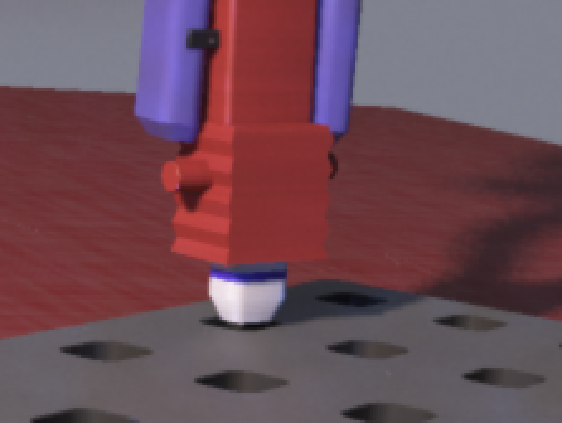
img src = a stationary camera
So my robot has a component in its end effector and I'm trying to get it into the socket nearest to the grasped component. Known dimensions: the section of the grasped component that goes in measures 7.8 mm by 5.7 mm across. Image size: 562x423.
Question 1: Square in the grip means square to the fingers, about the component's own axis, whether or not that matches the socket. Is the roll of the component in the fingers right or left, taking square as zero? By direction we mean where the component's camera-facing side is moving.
Right
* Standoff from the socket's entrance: 1 mm
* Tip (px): (246, 318)
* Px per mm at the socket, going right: 9.1

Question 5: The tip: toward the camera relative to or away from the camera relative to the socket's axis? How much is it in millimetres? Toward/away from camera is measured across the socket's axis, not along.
Toward, 2 mm
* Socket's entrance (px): (240, 322)

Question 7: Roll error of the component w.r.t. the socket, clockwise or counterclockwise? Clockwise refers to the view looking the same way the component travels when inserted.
Clockwise
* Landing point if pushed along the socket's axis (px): (245, 326)
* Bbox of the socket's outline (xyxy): [201, 314, 279, 330]
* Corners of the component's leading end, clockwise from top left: (217, 317), (255, 314), (275, 320), (237, 323)

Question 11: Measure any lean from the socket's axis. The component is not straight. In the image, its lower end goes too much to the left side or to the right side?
right

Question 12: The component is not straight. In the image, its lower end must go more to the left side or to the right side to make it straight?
left

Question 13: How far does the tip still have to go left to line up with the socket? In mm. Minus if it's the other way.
1

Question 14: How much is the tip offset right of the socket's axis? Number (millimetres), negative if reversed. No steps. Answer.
1
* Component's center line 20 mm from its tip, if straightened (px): (263, 137)
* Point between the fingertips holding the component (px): (241, 140)
